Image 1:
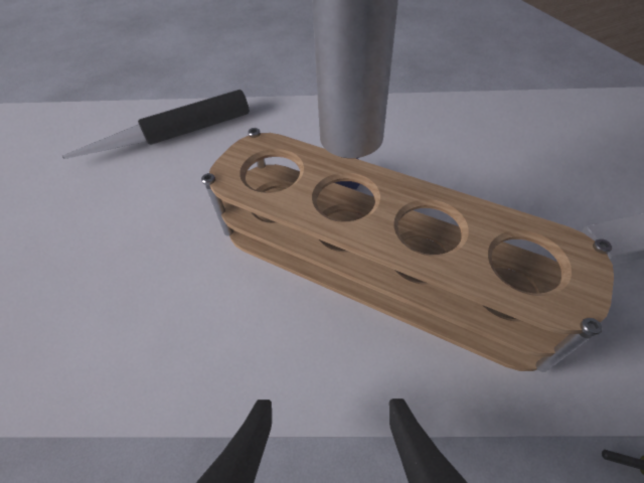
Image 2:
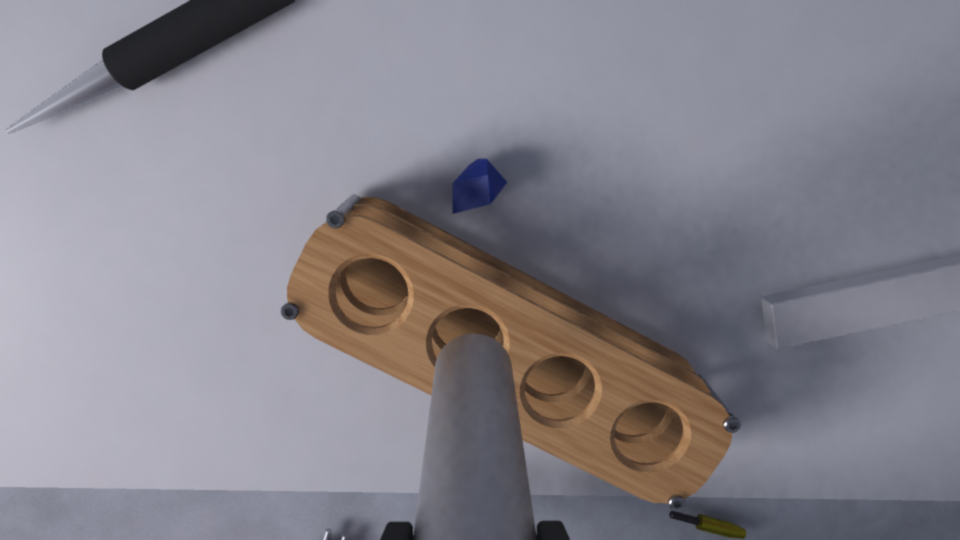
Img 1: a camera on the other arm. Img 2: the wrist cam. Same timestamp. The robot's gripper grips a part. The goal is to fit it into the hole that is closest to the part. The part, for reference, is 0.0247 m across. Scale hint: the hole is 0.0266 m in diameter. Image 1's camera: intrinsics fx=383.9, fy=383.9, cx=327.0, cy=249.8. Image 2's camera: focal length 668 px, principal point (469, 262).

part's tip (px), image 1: (351, 140)
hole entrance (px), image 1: (345, 196)
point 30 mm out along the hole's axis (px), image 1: (346, 141)
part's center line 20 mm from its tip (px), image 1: (352, 94)
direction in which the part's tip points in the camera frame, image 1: [0.03, 0.59, 0.81]
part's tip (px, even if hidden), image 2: (473, 367)
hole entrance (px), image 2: (467, 344)
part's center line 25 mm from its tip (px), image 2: (473, 402)
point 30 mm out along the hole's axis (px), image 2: (467, 378)
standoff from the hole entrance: 27.8 mm
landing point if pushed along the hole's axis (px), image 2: (473, 336)
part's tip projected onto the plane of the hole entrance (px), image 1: (350, 191)
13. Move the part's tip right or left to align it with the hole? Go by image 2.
left
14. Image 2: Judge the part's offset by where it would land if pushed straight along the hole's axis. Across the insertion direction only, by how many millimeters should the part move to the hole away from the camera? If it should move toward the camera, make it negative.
+3.1 mm
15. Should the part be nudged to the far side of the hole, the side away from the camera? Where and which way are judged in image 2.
Yes
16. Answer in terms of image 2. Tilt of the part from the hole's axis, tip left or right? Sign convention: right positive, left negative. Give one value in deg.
0
